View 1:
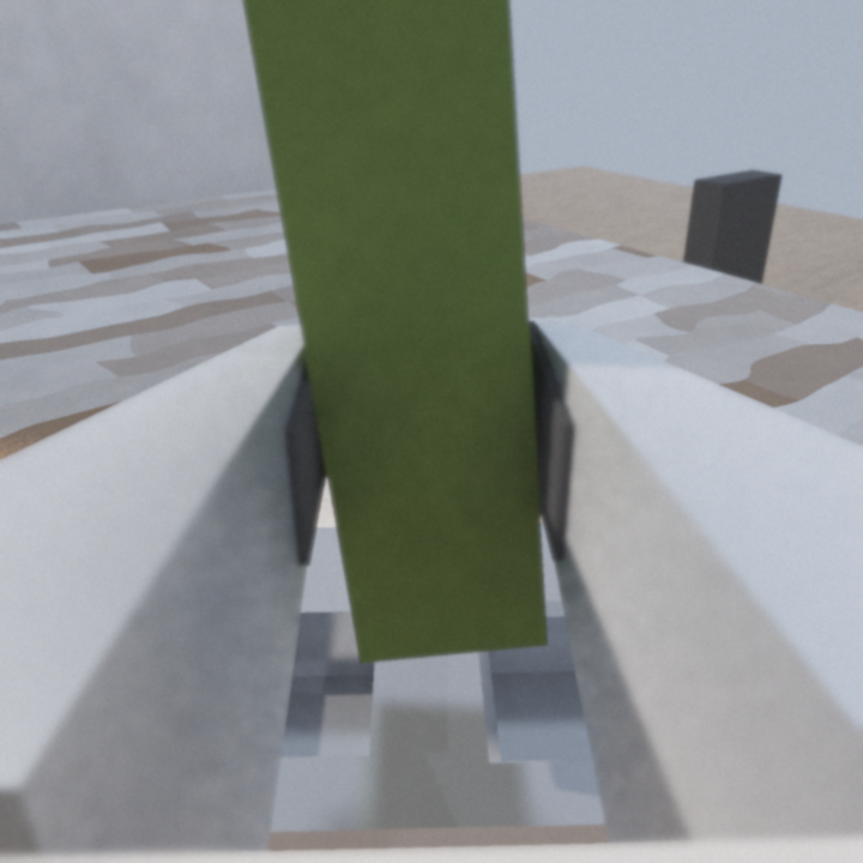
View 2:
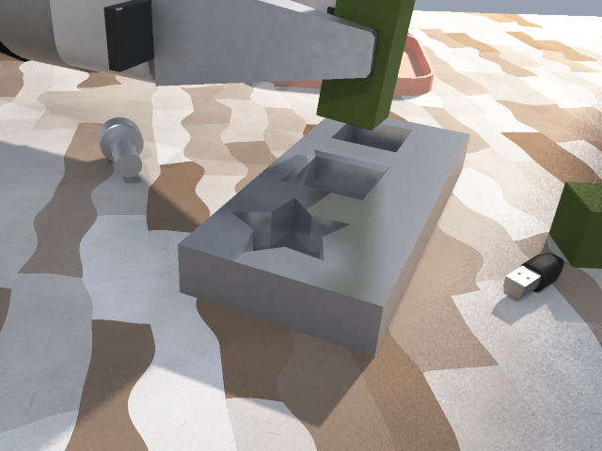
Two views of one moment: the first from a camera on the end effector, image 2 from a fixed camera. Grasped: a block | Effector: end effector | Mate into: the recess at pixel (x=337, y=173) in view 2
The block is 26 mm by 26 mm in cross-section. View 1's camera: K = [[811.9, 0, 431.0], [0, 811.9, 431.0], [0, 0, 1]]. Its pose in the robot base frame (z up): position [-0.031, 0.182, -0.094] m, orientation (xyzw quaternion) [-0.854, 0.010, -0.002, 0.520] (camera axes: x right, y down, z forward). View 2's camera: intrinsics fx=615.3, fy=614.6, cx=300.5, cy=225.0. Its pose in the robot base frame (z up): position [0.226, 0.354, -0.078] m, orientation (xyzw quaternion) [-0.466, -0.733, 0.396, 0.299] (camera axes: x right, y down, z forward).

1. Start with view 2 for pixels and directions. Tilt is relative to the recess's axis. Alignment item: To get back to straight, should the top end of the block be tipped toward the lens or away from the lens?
The top end should be tipped 4.4° toward the lens.
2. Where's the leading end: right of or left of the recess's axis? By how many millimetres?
3.8 mm right
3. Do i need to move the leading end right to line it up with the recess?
No
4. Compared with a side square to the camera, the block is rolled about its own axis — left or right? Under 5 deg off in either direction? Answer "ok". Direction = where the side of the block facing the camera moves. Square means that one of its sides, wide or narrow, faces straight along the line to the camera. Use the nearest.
Left
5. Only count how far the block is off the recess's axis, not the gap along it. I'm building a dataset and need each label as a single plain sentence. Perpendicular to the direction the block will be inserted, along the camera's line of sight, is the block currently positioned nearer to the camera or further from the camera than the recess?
It is positioned further from the camera.
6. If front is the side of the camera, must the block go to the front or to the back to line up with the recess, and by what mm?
To the front, 23.2 mm.
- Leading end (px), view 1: [450, 601]
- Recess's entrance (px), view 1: [589, 671]
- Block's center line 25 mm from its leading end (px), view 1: [433, 454]
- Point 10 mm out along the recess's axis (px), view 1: [594, 624]
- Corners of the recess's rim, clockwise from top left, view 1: [484, 609], [660, 605], [718, 747], [501, 751]
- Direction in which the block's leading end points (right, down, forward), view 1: [0.10, 0.91, 0.41]
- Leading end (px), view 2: [352, 116]
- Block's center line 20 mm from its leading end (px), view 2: [362, 72]
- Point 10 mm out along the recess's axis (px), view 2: [340, 152]
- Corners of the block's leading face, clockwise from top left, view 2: [317, 115], [336, 104], [386, 118], [371, 130]
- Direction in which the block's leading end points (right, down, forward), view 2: [-0.16, 0.88, 0.44]
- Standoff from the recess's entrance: 17.5 mm
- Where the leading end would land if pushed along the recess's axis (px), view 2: [348, 152]
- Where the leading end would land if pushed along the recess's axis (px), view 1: [450, 687]
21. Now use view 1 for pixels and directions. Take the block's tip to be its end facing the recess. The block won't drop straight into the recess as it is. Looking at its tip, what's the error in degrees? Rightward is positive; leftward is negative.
+6.0°
